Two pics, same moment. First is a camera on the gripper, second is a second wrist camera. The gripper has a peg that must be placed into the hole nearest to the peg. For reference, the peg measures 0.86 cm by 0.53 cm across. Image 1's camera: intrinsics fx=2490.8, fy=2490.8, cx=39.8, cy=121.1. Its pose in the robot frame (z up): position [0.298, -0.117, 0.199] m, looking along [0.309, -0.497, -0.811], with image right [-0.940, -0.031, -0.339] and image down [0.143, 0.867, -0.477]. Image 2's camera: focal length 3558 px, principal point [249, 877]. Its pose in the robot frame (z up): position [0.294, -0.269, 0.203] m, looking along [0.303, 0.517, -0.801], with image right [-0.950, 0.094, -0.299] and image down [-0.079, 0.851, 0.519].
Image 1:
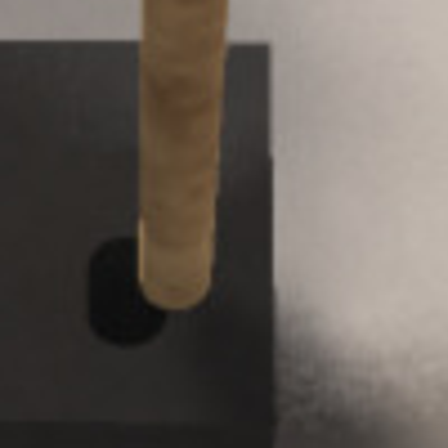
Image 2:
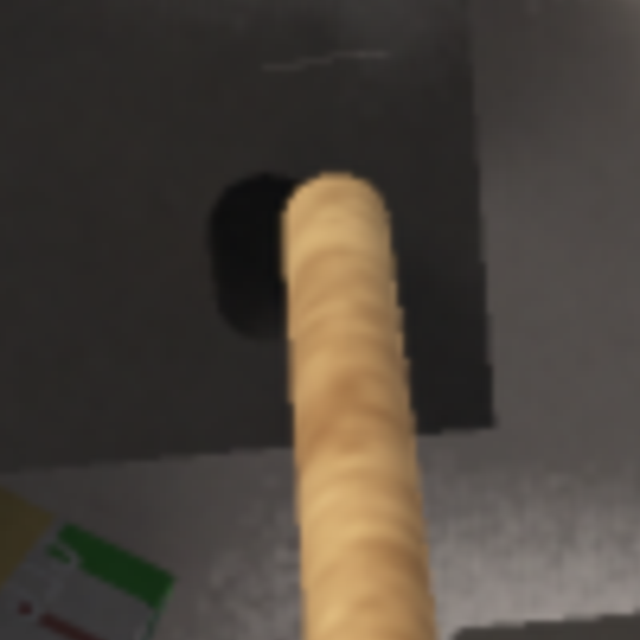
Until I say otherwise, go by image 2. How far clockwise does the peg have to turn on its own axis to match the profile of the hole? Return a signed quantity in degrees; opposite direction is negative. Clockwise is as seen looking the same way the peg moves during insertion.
0
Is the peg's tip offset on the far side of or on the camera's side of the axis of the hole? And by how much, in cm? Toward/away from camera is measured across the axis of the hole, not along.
camera's side, 0.1 cm
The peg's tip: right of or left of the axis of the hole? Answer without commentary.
right
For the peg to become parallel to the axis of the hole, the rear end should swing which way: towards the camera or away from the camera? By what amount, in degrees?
0°
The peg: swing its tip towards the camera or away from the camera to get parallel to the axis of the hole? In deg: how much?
0°
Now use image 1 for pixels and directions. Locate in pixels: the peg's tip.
[175, 260]
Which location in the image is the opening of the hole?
[127, 291]
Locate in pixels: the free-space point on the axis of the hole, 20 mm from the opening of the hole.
[126, 164]
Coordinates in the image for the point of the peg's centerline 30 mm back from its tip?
[182, 53]
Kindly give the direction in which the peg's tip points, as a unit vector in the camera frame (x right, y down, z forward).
[0.03, 0.50, 0.87]
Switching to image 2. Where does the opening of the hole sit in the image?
[269, 259]
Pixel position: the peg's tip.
[338, 252]
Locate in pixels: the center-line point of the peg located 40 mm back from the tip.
[368, 603]
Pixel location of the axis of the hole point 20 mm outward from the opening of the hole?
[276, 414]
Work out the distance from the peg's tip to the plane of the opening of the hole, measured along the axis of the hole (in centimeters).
0.3 cm
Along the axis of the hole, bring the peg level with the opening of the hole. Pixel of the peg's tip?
[336, 231]
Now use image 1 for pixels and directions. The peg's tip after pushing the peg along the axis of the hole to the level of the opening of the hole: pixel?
[174, 277]
